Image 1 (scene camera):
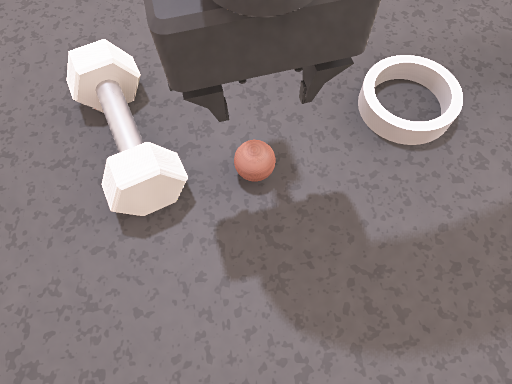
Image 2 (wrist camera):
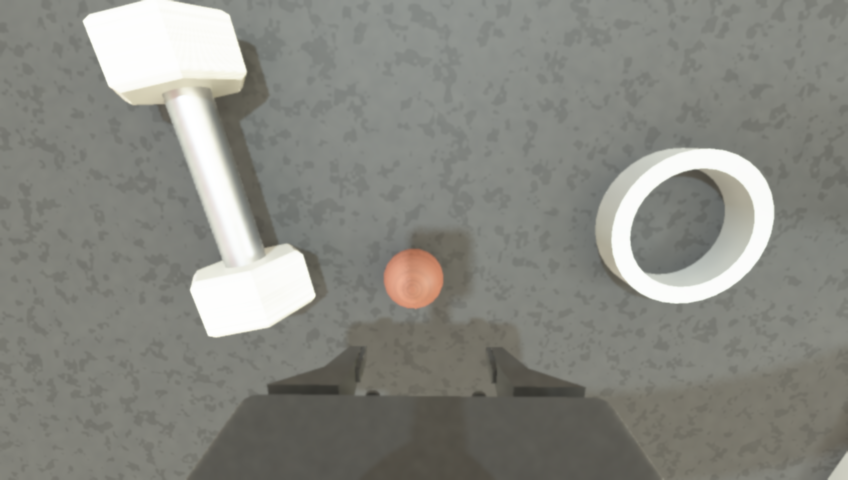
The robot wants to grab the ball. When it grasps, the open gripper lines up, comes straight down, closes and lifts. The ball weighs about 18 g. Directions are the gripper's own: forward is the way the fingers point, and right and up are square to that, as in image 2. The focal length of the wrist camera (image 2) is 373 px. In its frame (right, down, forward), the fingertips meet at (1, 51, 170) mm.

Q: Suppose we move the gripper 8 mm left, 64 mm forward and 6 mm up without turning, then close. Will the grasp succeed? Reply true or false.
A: false
